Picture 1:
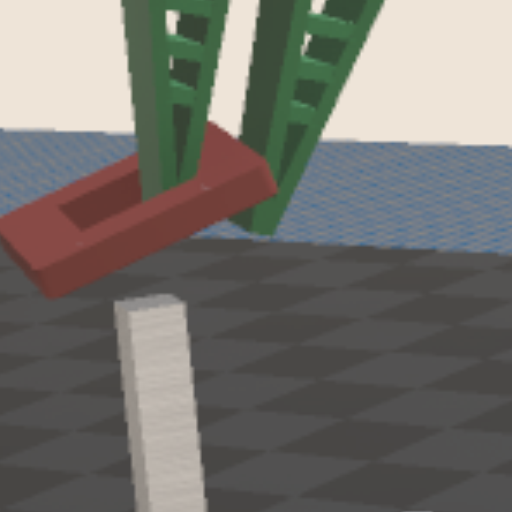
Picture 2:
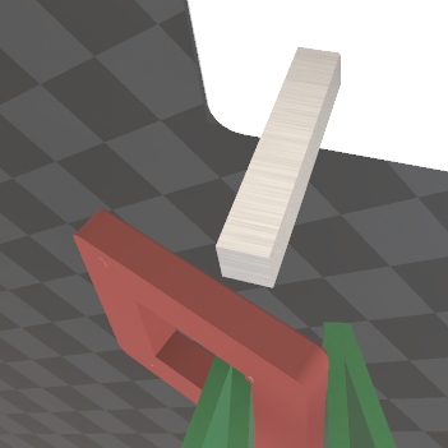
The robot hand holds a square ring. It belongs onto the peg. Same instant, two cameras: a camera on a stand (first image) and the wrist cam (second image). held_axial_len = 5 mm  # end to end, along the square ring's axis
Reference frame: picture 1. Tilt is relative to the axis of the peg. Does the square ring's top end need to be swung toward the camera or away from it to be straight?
The top end needs to be swung away from the camera.
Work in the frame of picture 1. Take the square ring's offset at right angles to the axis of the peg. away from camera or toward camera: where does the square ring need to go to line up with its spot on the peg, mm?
toward camera, 0.9 mm
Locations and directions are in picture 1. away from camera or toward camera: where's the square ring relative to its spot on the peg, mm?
away from camera, 0.9 mm
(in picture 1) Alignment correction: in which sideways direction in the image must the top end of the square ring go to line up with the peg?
Right
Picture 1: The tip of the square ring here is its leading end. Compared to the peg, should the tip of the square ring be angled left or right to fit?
Left.
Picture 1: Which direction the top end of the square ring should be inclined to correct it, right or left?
It should be inclined to the right.
